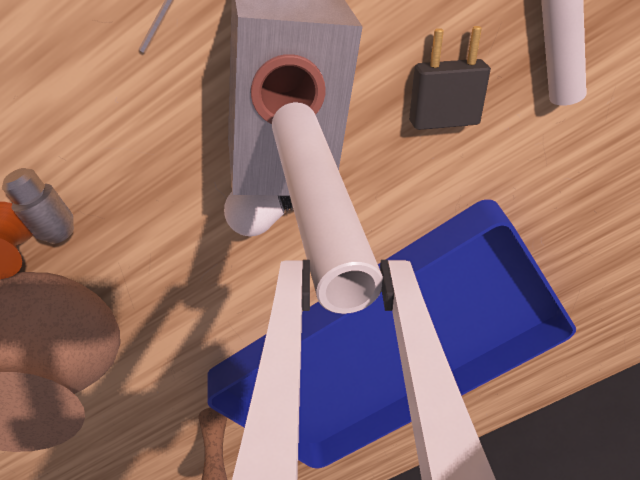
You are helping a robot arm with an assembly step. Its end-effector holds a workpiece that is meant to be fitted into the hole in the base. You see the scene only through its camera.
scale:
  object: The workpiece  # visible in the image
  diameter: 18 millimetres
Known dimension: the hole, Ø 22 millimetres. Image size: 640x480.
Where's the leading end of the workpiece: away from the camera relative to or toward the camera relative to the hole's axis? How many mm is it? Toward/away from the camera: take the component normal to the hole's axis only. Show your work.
Leading end at (294, 124), hole at (288, 93)
Gap along the axis ≈ 10.6 mm
Pushed straight in, it lands at (291, 112)
Its miss has a component of 18.8 px away from the camera
Scale that way ≈ 2.3 px/mm
Offset = 18.8 / 2.3 = 8.2 mm
Answer: Away, 8.2 mm

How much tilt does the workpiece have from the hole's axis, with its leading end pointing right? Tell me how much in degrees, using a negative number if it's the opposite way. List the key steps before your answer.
Leading end at (294, 124)
50 mm back along its center line: (317, 191)
If it were straight, that would be at (313, 193)
The difference has a component of 4.1 px right
At about 3.05 px/mm, that's 4.1 / 3.05 = 1.3 mm
Its tail end leans asin(1.3 / 50) = 1° that way, so its leading end points left
Answer: -1

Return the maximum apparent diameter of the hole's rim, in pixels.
55 px

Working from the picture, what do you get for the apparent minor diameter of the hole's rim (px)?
51 px

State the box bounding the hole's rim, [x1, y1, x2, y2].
[261, 66, 315, 118]

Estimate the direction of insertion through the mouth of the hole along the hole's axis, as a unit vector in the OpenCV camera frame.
[-0.15, -0.63, 0.76]

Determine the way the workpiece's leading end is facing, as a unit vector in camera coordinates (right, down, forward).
[-0.18, -0.61, 0.77]

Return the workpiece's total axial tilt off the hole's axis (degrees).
2°
